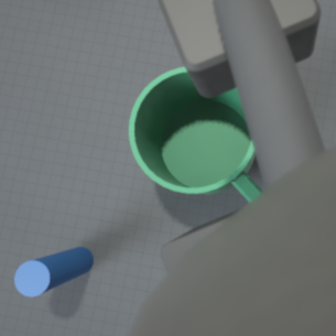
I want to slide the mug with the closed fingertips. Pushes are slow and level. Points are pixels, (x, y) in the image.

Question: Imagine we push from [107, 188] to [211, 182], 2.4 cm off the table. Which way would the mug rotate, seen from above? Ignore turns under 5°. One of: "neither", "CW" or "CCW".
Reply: CCW
